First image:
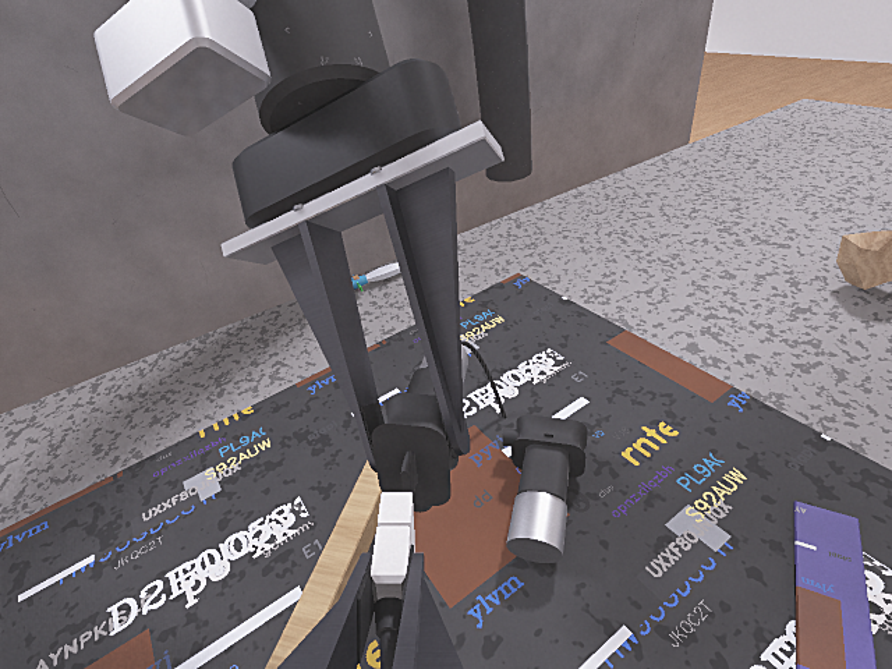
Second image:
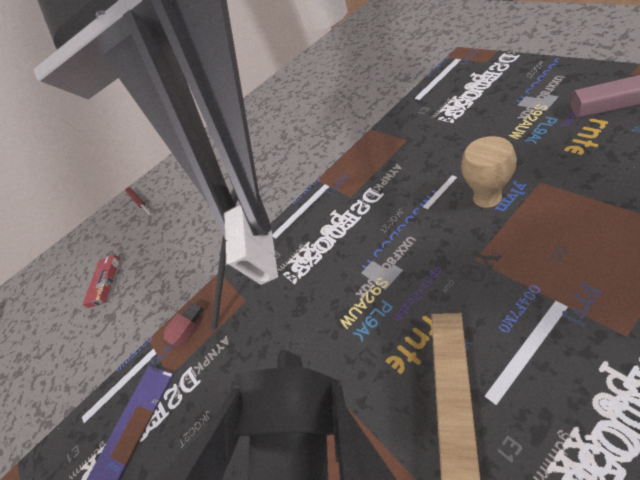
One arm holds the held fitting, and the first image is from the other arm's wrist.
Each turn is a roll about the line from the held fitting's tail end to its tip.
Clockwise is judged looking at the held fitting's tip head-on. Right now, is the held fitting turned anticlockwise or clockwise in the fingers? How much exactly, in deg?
23° clockwise

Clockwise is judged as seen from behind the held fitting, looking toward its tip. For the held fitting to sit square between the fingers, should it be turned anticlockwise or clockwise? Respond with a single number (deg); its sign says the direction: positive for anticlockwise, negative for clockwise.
-23

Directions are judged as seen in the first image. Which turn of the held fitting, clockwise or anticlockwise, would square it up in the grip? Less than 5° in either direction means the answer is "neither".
Anticlockwise

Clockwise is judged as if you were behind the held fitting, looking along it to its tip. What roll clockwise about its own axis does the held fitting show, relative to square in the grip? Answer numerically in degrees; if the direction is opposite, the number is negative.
-23

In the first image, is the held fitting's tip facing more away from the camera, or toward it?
Toward
